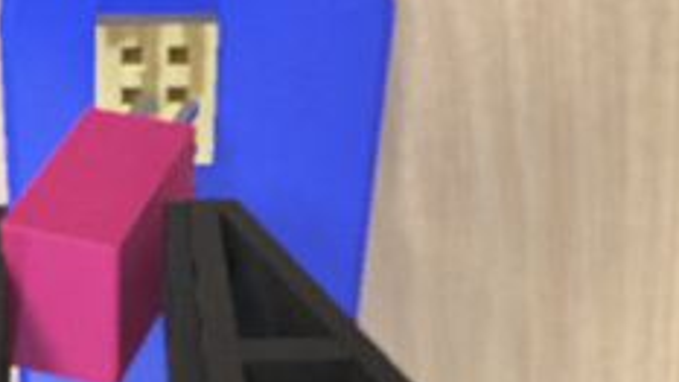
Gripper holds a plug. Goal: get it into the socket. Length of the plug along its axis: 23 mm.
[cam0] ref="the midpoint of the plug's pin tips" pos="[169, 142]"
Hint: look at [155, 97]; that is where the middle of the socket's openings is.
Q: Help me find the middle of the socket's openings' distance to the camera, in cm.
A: 12.6 cm
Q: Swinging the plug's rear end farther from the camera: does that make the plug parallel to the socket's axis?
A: yes
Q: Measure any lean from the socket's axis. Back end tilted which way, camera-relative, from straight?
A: Toward the camera.
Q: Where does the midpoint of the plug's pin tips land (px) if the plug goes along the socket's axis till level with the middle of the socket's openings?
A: [167, 117]
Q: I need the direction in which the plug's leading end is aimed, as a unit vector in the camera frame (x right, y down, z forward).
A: [0.32, -0.55, 0.77]
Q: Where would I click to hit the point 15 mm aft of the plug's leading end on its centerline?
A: [102, 244]
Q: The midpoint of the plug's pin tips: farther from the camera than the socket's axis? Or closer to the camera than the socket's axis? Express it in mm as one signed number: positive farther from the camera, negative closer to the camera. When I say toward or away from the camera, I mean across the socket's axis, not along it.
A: 2
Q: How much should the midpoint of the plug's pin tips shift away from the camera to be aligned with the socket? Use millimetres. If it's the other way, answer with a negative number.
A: -2
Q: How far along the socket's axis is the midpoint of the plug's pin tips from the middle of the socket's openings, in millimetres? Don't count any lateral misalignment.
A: 3 mm
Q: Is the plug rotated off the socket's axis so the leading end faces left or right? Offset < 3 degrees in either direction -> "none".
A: right
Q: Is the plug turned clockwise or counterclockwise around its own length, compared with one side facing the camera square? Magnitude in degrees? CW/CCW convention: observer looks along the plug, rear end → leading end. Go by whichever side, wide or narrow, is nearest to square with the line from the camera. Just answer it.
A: 27 degrees counterclockwise
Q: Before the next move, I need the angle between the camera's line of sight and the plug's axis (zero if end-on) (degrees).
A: 34
